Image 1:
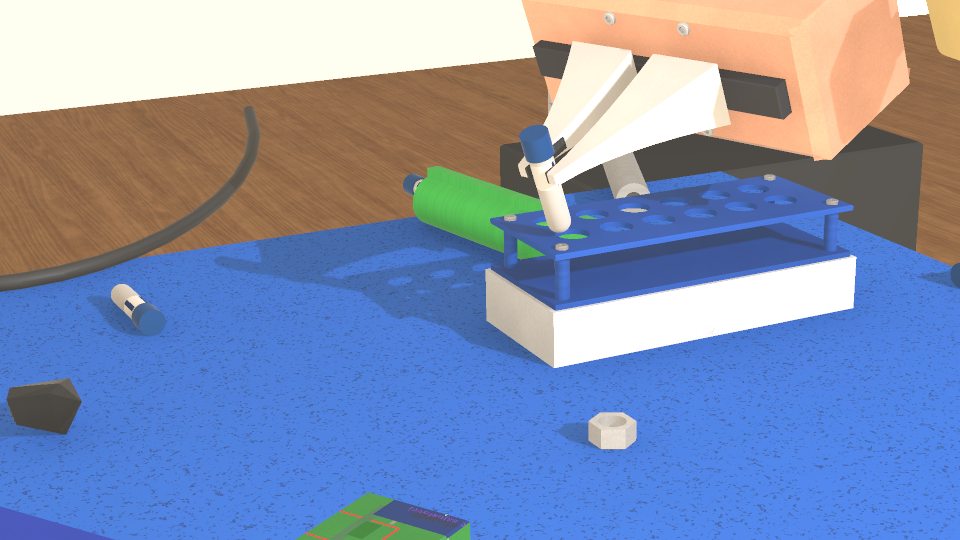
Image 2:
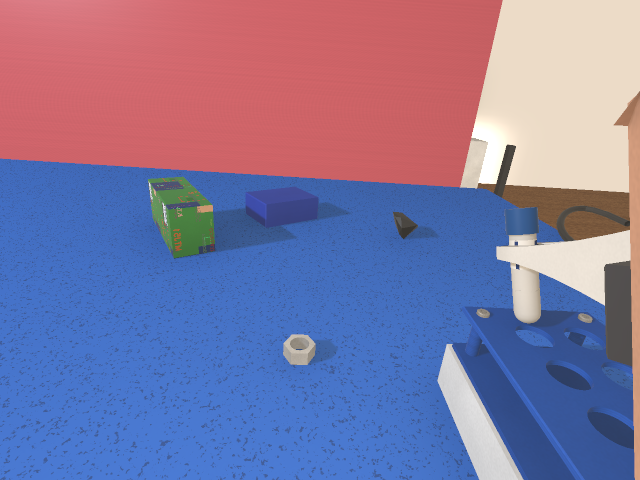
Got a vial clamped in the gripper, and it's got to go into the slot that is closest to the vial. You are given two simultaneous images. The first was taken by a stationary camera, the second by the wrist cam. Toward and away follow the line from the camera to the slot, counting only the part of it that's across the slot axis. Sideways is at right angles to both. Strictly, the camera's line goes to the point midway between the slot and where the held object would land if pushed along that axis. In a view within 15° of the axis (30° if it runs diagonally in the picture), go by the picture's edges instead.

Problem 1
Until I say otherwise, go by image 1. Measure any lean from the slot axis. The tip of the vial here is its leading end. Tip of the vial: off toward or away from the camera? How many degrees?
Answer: Away, 18°
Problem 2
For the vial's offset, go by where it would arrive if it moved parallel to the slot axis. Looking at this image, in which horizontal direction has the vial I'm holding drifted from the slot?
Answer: To the left.
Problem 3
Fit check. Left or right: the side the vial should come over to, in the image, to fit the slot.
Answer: Right
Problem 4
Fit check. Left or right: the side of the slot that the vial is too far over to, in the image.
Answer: Left
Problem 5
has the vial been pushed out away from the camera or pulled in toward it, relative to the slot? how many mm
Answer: pulled in toward the camera, 3 mm
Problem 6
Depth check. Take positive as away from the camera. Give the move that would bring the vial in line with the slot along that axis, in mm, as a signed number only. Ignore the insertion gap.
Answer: +3
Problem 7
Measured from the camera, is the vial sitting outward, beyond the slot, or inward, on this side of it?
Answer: Inward
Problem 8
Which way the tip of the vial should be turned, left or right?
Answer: It should be turned to the left.
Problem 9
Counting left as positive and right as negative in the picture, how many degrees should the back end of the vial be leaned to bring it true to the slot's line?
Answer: -13°
